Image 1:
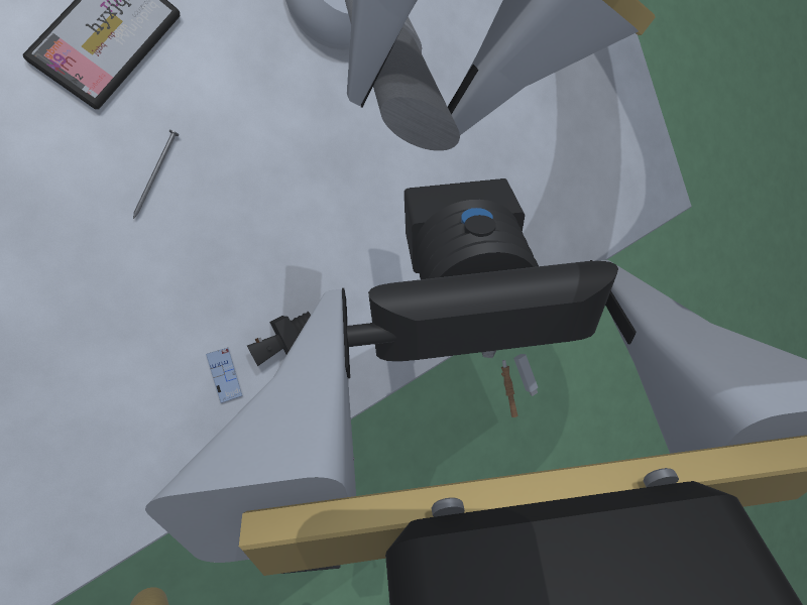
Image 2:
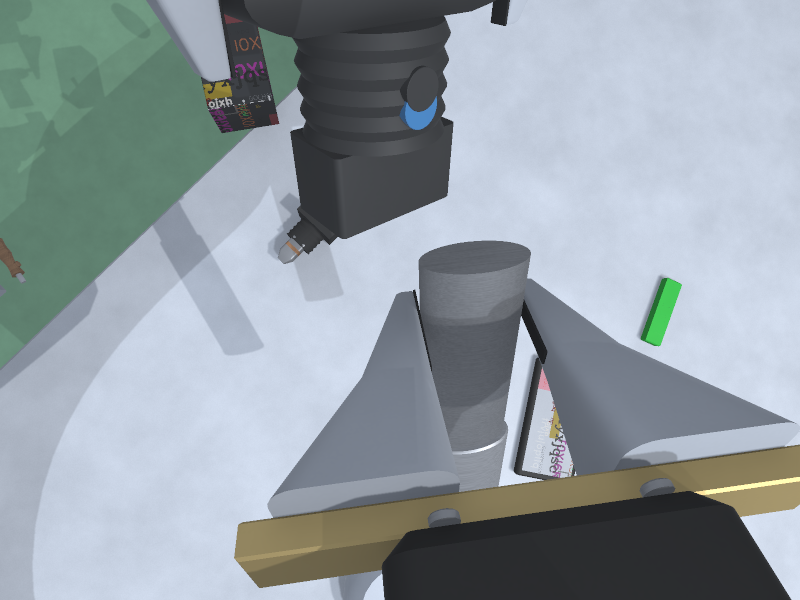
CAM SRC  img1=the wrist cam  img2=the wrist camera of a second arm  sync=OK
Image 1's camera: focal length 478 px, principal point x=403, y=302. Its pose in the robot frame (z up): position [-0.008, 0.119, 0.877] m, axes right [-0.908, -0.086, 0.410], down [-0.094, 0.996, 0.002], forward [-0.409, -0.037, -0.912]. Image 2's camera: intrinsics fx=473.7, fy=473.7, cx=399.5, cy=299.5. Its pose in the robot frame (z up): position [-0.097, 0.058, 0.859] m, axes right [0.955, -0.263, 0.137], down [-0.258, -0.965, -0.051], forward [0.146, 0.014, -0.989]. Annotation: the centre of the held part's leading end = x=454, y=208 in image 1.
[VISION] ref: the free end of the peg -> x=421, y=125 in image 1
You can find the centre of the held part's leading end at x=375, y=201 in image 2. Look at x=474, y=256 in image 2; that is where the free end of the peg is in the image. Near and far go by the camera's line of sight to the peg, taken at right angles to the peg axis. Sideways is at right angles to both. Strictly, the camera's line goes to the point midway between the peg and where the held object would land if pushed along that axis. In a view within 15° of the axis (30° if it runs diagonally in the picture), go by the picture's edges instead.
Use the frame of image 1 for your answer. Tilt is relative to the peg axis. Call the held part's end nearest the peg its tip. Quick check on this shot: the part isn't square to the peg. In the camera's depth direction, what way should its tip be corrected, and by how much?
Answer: Toward the camera, 2.9°

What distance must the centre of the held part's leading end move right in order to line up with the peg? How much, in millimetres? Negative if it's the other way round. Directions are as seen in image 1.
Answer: 0

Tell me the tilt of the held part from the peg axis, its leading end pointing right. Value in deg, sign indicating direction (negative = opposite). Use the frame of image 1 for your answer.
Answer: 1.4

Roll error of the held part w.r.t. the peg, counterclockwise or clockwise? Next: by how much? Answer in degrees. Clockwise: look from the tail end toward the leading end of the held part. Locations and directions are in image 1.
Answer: counterclockwise, 32.7°

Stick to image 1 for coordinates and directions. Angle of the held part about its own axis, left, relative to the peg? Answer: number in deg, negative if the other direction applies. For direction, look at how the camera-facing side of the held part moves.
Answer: 32.7

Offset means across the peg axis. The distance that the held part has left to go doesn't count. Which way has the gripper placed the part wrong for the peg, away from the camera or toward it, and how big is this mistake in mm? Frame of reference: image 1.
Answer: Away from the camera, 26 mm.
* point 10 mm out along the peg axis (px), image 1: x=428, y=143
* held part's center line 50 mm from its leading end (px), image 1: x=496, y=328
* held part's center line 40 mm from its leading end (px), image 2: x=370, y=5
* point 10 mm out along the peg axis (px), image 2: x=477, y=218
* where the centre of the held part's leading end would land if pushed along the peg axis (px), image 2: x=378, y=229
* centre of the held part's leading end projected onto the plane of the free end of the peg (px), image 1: x=449, y=193

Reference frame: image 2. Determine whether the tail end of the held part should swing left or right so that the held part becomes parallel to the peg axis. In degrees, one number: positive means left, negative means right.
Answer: 3.2

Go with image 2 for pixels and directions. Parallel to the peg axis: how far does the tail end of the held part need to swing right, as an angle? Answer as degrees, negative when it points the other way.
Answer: -3.2
